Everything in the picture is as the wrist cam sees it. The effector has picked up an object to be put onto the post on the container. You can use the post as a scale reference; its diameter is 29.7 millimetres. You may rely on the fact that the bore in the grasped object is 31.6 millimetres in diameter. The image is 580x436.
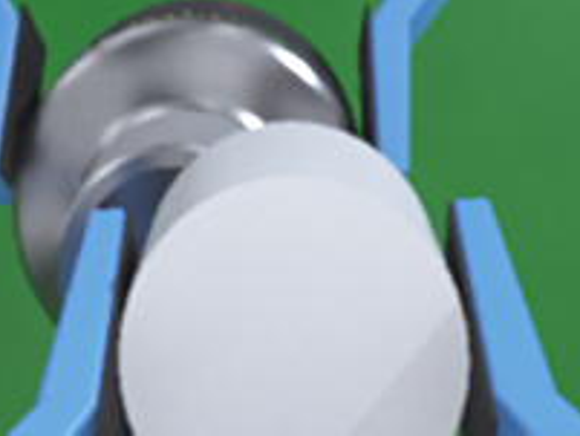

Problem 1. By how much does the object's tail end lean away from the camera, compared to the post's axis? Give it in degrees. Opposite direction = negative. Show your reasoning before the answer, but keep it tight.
If it were straight, the object would be seen about 21° from end-on
It's seen about 21° from end-on
Its tail end leans 21 - 21 = 0°
So: 0

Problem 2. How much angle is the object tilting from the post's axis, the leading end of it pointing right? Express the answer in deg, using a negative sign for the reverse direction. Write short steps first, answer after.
Leading end at (291, 271)
20 mm back along its center line: (293, 350)
If it were straight, that would be at (293, 350)
The difference has a component of 0.0 px left
At about 9.65 px/mm, that's 0.0 / 9.65 = 0.0 mm
Its tail end leans asin(0.0 / 20) = 0° that way
So: 0
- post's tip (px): (174, 268)
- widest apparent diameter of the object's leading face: 304 px
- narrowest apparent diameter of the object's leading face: 289 px
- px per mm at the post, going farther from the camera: 8.4
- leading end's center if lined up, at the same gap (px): (173, 269)
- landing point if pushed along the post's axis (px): (290, 269)
